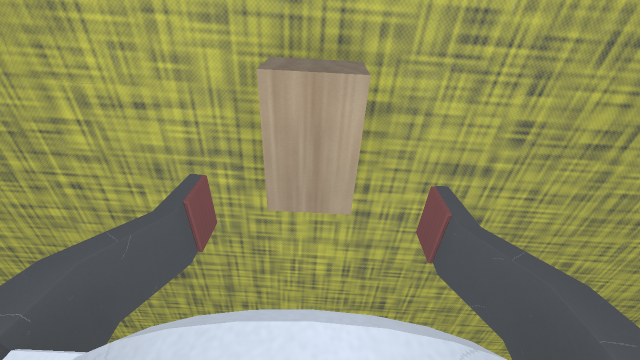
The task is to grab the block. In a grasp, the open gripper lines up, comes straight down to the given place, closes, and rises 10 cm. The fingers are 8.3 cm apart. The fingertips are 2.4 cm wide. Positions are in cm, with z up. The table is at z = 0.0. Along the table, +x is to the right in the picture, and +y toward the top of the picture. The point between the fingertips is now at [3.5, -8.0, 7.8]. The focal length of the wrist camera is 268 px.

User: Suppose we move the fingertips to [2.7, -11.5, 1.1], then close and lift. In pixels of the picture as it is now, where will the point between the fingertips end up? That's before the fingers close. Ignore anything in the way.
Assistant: [310, 184]

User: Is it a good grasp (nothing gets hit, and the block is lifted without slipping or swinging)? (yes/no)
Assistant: yes
